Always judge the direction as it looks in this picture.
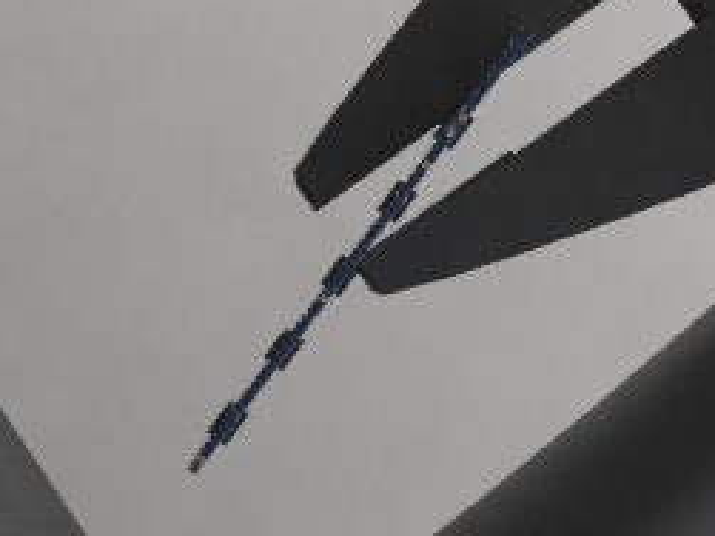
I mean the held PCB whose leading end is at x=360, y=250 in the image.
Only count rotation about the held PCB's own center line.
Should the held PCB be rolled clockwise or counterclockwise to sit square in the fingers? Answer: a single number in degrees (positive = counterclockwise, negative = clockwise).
-17
